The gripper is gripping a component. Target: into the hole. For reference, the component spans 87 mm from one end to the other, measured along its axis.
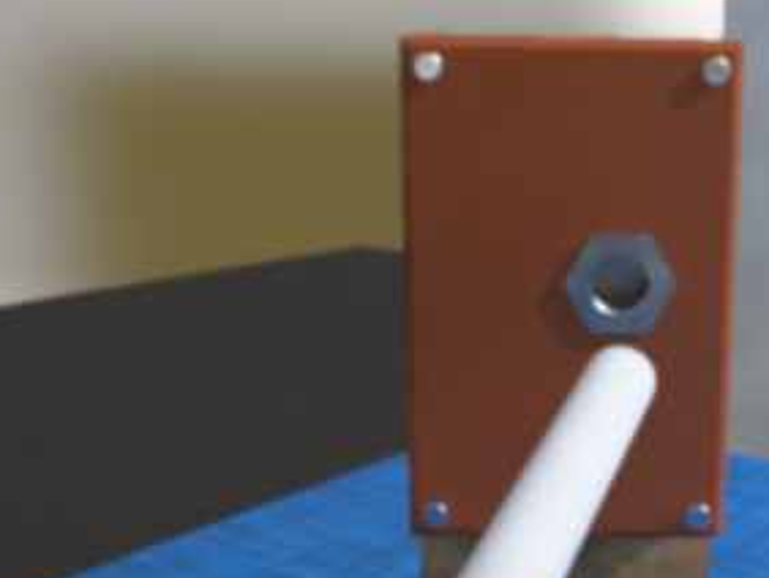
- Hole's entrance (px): (620, 284)
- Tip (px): (621, 378)
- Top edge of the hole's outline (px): (620, 255)
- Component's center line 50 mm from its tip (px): (518, 566)
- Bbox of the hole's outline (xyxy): [591, 255, 649, 312]
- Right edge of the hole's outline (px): (649, 284)
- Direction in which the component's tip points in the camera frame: [0.26, -0.42, 0.87]
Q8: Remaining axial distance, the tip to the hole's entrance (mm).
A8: Can't tell exactly when looking along the axis: probably 41 to 65 mm. A side view would settle it.
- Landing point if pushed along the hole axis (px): (607, 307)
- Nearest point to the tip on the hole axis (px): (637, 349)
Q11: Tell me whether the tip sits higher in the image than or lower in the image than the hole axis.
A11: Lower
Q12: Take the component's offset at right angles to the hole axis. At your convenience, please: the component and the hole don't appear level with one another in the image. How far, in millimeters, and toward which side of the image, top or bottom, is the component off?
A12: Toward the bottom, 4.6 mm
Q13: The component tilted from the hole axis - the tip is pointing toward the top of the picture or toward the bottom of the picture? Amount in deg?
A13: Up, 11 degrees
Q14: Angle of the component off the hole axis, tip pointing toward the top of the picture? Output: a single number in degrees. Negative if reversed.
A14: 11
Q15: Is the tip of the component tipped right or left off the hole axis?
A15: Right
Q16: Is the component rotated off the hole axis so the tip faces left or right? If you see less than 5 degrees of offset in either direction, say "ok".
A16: Right
